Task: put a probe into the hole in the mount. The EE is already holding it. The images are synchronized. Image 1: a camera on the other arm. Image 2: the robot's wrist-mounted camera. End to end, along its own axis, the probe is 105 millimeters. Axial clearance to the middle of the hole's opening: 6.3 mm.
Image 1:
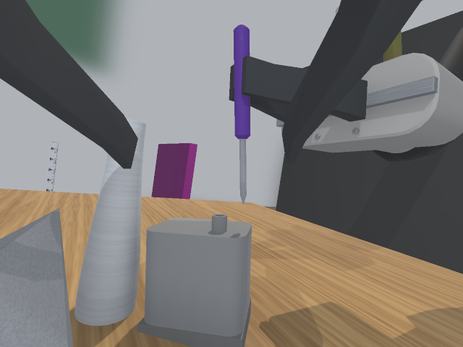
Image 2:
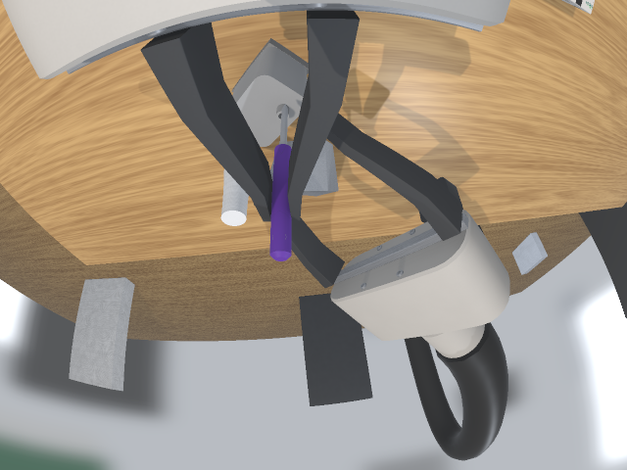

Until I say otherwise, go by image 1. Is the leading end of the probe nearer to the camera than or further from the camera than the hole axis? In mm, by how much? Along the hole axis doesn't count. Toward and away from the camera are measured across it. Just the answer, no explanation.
4.5 mm further

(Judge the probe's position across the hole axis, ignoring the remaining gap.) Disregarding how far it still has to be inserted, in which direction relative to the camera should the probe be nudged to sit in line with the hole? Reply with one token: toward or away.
toward

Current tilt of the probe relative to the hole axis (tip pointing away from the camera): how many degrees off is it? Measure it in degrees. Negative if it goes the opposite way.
2

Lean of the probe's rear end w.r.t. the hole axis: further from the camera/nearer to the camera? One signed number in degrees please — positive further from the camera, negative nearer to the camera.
-2

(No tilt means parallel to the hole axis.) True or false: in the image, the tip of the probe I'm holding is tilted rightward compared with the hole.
True

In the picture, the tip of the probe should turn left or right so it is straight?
left
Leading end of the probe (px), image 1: (243, 204)
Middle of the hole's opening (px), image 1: (219, 215)
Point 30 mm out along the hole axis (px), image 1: (221, 164)
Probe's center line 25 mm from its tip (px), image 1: (242, 163)
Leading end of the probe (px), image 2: (285, 104)
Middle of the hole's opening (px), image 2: (282, 116)
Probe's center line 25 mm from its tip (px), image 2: (283, 129)
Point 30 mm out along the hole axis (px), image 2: (280, 144)
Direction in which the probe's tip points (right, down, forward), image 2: [-0.04, -0.91, 0.42]
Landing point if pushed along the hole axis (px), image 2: (285, 99)
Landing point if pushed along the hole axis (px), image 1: (243, 214)

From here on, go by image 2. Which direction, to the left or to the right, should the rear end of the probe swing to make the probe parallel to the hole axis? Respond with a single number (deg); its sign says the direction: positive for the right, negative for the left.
-1
